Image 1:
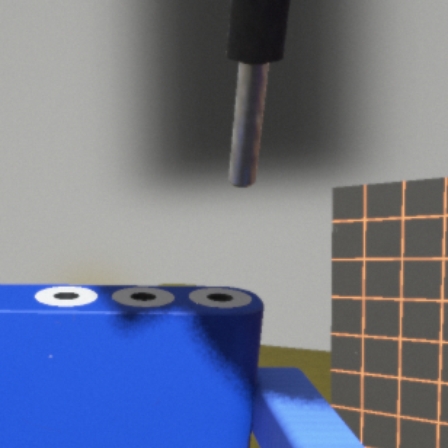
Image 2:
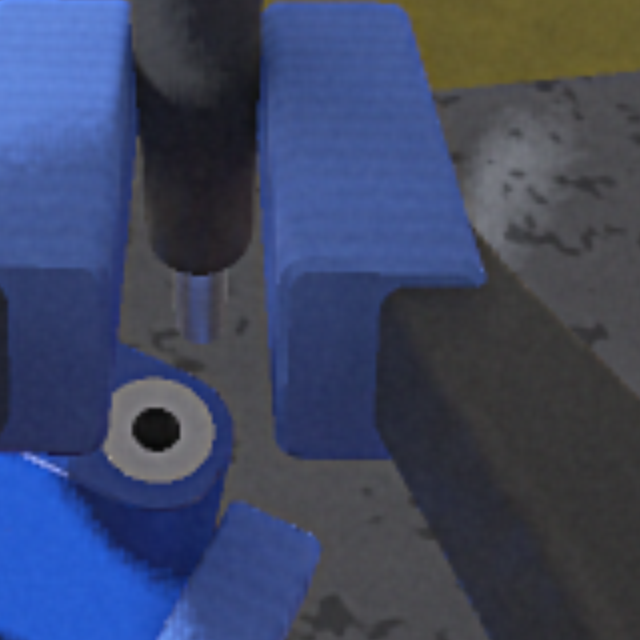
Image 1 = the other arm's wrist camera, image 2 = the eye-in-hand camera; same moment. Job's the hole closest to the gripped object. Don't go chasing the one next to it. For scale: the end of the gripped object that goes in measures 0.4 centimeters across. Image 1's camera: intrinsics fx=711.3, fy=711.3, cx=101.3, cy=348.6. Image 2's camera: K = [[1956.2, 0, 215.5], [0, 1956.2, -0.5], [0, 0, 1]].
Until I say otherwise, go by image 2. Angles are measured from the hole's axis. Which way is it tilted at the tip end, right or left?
right
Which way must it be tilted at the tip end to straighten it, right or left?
left
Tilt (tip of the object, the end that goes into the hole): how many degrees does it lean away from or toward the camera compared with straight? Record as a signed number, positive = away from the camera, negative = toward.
10.6°
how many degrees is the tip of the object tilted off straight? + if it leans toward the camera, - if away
-10.6°
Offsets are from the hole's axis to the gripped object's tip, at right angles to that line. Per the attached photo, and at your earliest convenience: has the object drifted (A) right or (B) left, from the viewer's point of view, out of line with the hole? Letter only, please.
A
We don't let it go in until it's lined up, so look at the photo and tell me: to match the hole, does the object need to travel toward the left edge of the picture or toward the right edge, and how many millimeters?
Toward the left edge, 2.1 mm
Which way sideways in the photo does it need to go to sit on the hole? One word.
left
